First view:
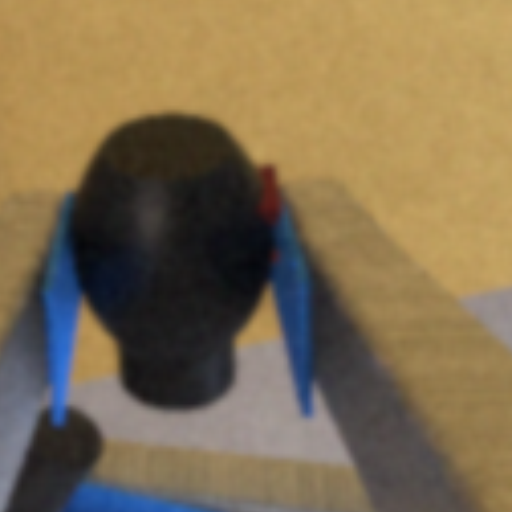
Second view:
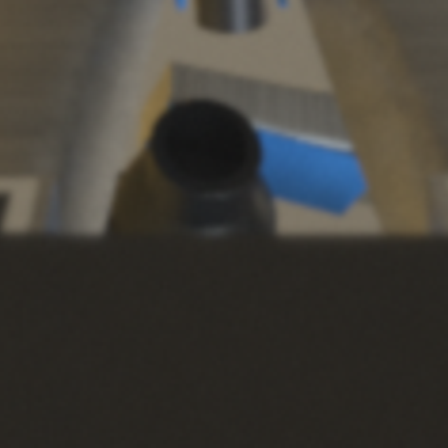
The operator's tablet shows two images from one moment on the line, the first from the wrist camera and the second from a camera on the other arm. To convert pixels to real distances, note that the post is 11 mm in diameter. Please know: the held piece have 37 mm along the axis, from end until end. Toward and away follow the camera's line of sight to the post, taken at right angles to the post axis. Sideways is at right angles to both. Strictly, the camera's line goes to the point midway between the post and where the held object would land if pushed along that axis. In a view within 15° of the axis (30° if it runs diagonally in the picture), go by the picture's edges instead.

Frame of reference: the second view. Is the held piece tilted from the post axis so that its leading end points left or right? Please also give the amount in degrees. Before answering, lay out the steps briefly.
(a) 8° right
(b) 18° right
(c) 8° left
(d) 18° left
Leading end at (206, 144)
20 mm back along its center line: (192, 220)
If it were straight, that would be at (211, 271)
The difference has a component of 18.2 px left
At about 6.63 px/mm, that's 18.2 / 6.63 = 2.7 mm
Its tail end leans asin(2.7 / 20) = 8° that way, so its leading end points right
=> a
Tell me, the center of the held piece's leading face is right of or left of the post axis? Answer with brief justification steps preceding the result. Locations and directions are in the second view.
Leading end at (206, 144), post at (232, 19)
Gap along the axis ≈ 15.0 mm
Pushed straight on, it lands at (201, 46)
Its miss has a component of 31.5 px left
Scale that way ≈ 6.88 px/mm
Offset = 31.5 / 6.88 = 4.6 mm
=> Left
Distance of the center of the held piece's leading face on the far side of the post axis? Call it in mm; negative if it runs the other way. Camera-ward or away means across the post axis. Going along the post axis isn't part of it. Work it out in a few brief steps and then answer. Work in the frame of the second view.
The second view: leading end at (206, 144), post at (232, 19)
The first view: leading end at (177, 372), post at (69, 435)
Let g be the gap along the axis, d the offset away from the second view's camera, and s the offset to the right in the second view
s ≈ -4.6 mm
In the second view it looks 17.6 mm out along the axis: 0.93 g - 0.36 d - 0.01 s = 17.6
In the first view it looks 7.4 mm across the axis (right is positive): -0.92 d + 0.38 s = 7.4
Solving: g = 15.0 mm, d = -9.9 mm
=> -9.9
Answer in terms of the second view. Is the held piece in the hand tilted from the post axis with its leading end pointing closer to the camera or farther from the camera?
Closer
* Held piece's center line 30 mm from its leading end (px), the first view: (169, 191)
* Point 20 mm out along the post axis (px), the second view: (237, 143)
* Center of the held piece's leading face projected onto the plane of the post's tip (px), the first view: (132, 432)
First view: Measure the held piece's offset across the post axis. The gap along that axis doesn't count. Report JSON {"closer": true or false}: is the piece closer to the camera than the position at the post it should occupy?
{"closer": false}
